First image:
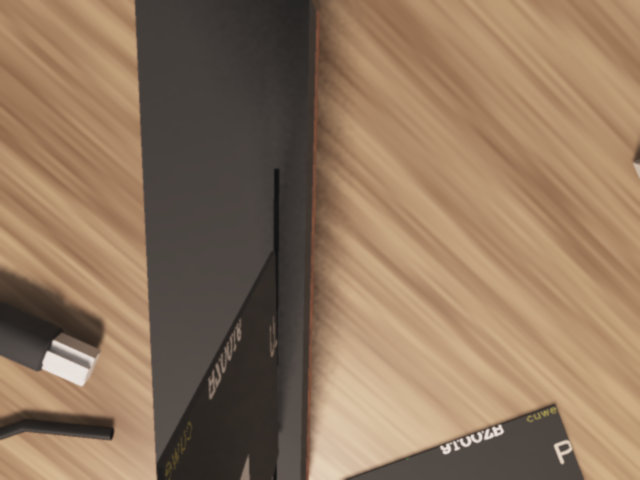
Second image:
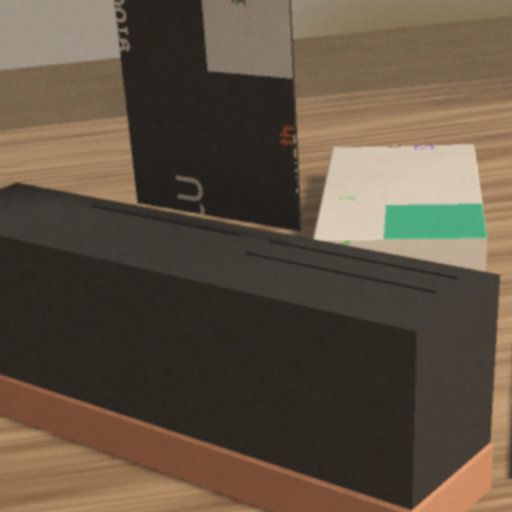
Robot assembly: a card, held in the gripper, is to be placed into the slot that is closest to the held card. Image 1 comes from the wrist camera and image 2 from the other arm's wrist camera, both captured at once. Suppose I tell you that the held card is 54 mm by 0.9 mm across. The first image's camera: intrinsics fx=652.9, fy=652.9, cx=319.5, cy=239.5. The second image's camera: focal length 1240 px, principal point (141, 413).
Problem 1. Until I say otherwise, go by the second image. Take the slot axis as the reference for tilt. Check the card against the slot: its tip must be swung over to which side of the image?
Left
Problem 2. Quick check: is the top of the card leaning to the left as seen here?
Yes.
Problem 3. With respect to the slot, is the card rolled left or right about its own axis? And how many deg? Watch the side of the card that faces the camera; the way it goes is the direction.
right, 1.4°
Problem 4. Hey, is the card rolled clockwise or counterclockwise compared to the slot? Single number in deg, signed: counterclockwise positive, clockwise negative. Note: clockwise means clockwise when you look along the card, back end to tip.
1.4
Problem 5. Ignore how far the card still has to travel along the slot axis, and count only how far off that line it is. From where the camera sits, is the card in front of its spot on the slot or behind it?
in front
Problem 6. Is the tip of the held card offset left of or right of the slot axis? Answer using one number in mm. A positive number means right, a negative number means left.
14.7
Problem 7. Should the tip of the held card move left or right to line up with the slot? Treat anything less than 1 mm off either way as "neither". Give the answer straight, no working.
left
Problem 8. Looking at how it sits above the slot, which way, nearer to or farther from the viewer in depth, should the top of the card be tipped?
Away from the viewer
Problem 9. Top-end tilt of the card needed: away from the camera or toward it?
The top end needs tilting 2.1° away from the camera.
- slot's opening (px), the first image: (275, 279)
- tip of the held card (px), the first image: (275, 356)
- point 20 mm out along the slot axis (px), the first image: (267, 308)
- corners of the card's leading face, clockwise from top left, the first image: (271, 256), (275, 256), (278, 448), (275, 448)
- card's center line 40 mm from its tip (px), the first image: (245, 447)
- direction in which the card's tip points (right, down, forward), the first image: [0.08, -0.26, 0.96]
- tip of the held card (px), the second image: (215, 216)
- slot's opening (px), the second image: (162, 220)
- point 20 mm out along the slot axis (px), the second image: (156, 149)
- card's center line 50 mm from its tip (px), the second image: (199, 26)
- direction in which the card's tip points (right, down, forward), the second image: [0.11, 0.87, 0.48]
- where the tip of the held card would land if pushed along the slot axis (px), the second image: (216, 230)
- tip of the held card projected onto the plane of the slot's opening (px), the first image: (276, 350)
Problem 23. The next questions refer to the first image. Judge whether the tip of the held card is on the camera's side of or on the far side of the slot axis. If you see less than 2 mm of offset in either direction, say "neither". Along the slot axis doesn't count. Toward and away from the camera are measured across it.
far side
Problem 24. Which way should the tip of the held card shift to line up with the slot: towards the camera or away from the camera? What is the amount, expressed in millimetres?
towards, 18.3 mm
